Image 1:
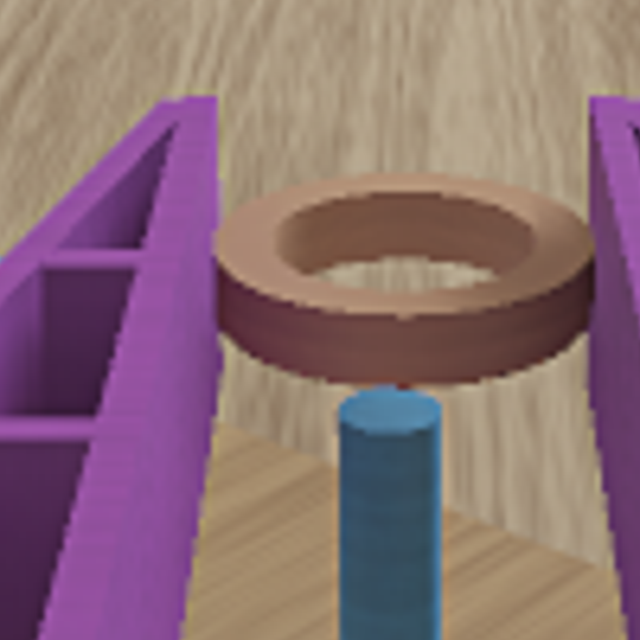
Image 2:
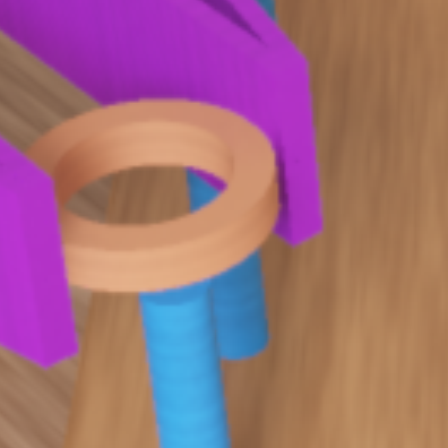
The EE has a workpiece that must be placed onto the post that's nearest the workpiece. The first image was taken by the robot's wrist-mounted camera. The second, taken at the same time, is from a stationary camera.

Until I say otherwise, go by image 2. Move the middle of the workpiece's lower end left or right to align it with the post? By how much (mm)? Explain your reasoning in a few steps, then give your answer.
Leading end at (148, 215), post at (174, 284)
Gap along the axis ≈ 7.0 mm
Pushed straight on, it lands at (157, 281)
Its miss has a component of 15.8 px left
Scale that way ≈ 11.54 px/mm
Offset = 15.8 / 11.54 = 1.4 mm
Final answer: right, 1.4 mm

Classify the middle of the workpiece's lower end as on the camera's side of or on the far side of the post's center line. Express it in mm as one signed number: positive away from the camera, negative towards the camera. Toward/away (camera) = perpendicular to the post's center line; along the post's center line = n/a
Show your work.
Image 2: leading end at (148, 215), post at (174, 284)
Image 1: leading end at (403, 310), post at (389, 409)
Let g be the gap along the axis, d the offset away from image 2's camera, and s the offset to the right in image 2
s ≈ -1.4 mm
In image 2 it looks 6.1 mm out along the axis: 0.81 g + 0.59 d = 6.1
In image 1 it looks 5.8 mm out along the axis: 0.9 g - 0.37 d + 0.21 s = 5.8
Solving: g = 7.0 mm, d = 0.7 mm
Final answer: 0.7

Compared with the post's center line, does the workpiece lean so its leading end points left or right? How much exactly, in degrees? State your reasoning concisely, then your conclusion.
Leading end at (148, 215)
10 mm back along its center line: (135, 118)
If it were straight, that would be at (135, 118)
The difference has a component of 0.2 px right
At about 11.96 px/mm, that's 0.2 / 11.96 = 0.0 mm
Its tail end leans asin(0.0 / 10) = 0° that way
Final answer: 0°
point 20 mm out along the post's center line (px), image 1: (389, 95)
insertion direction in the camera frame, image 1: [0.00, 0.97, 0.25]
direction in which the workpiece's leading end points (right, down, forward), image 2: [0.08, 0.82, 0.57]
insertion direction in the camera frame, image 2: [0.08, 0.82, 0.57]
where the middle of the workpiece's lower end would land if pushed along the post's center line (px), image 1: (403, 419)

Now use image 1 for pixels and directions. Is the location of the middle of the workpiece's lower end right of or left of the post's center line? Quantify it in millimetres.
right, 0.9 mm

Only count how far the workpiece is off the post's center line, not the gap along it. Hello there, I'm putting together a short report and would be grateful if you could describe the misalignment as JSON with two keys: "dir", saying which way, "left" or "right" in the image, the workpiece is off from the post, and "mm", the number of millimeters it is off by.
{"dir": "right", "mm": 0.9}
